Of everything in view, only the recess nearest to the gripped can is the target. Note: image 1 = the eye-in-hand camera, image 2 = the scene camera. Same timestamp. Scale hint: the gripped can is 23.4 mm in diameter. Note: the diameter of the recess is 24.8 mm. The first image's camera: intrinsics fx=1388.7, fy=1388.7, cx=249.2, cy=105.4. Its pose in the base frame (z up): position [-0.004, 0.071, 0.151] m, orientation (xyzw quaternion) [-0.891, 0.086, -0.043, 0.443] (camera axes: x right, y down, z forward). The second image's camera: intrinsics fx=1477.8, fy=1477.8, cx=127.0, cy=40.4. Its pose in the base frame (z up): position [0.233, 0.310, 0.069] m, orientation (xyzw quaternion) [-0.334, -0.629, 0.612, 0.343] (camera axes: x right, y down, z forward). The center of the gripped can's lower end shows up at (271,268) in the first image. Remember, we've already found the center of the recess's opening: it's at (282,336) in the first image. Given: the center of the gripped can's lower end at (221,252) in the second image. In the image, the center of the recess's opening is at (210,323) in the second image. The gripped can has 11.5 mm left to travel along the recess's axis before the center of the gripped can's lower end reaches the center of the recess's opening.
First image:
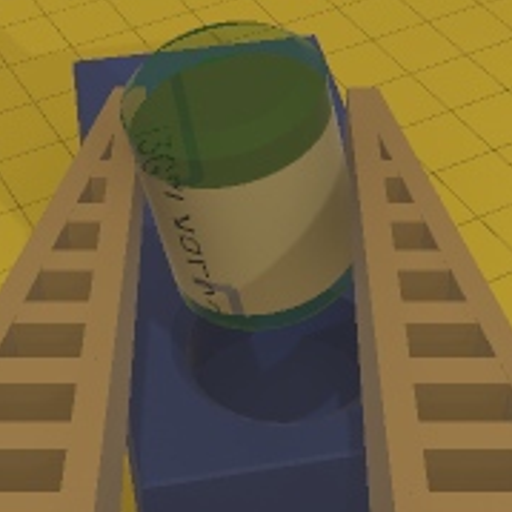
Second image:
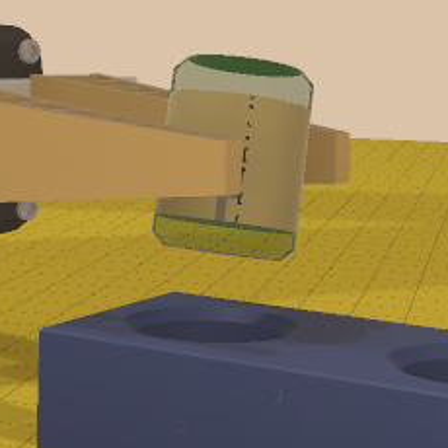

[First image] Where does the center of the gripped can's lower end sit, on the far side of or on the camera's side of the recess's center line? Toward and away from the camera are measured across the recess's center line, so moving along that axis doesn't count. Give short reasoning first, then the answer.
The first image: bottom at (271,268), recess at (282,336)
The second image: bottom at (221,252), recess at (210,323)
Let g be the gap along the axis, d the offset away from the first image's camera, and s the offset to the right in the first image
s ≈ -1.5 mm
In the first image it looks 8.3 mm out along the axis: 0.69 g + 0.73 d = 8.3
In the second image it looks 11.4 mm out along the axis: 0.98 g - 0.13 d - 0.15 s = 11.4
Solving: g = 11.5 mm, d = 0.5 mm
Answer: Far side

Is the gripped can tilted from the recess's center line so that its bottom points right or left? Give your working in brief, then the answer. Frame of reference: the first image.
Bottom at (271,268)
30 mm back along its center line: (219,81)
If it were straight, that would be at (274,71)
The difference has a component of 53.9 px left
At about 9.04 px/mm, that's 53.9 / 9.04 = 6.0 mm
Its back end leans asin(6.0 / 30) = 12° that way, so its bottom points right
Answer: Right

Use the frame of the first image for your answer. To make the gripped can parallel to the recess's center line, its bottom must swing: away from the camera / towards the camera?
Towards
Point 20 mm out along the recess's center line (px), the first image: (284,220)
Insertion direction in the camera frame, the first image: [0.00, 0.80, 0.60]
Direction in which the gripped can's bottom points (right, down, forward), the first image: [0.20, 0.76, 0.62]
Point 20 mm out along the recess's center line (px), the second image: (213,200)
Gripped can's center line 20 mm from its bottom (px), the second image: (236,131)
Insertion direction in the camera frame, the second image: [-0.02, 1.00, 0.01]
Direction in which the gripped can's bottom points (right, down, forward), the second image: [-0.14, 0.98, -0.15]
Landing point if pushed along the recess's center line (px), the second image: (219,323)
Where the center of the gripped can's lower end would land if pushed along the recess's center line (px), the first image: (270,332)
